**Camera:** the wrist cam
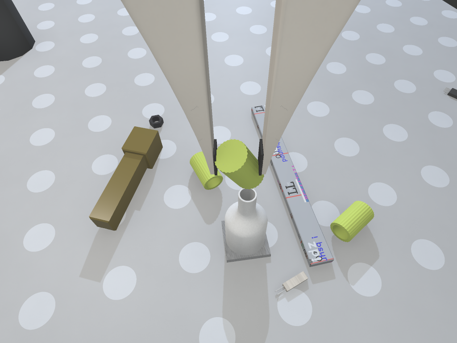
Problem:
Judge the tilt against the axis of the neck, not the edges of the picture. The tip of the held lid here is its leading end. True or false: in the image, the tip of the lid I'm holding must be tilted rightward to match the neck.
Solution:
False

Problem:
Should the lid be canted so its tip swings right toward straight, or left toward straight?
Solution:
Left

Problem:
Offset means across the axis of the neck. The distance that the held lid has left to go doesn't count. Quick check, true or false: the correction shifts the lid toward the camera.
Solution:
True

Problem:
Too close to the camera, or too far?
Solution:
Too far.

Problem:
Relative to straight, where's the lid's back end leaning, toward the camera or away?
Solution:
It's leaning toward the camera.

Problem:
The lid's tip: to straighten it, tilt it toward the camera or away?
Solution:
Toward, by 21°.
